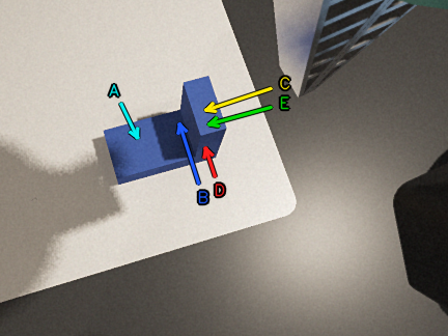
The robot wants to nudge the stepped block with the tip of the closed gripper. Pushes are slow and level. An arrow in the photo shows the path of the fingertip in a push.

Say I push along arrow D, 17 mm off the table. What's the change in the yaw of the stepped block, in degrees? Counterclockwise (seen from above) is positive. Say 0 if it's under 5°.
17
